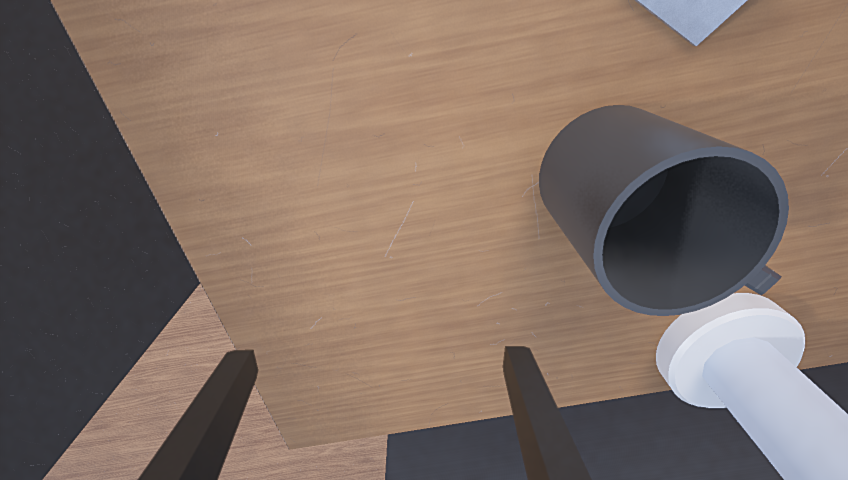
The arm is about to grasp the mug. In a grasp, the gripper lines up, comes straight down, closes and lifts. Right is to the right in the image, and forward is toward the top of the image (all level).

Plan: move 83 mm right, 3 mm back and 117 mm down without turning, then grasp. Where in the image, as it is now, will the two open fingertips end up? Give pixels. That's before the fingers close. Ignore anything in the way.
(505, 192) and (625, 191)

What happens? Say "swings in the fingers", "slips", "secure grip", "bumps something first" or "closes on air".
secure grip
